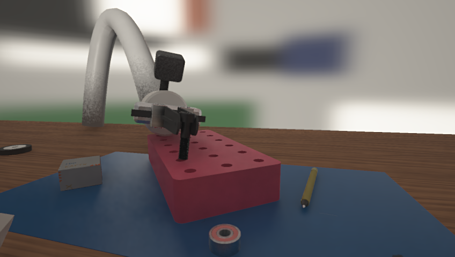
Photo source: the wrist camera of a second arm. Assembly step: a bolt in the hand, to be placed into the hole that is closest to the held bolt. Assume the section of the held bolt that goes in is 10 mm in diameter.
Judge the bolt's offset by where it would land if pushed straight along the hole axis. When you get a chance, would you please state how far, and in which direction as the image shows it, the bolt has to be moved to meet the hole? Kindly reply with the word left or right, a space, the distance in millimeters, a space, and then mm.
left 2.0 mm

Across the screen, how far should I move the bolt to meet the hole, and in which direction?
2.0 mm to the left

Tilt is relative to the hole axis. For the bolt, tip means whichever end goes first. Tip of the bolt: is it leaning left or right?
Left.

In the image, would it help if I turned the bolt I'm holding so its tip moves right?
Yes
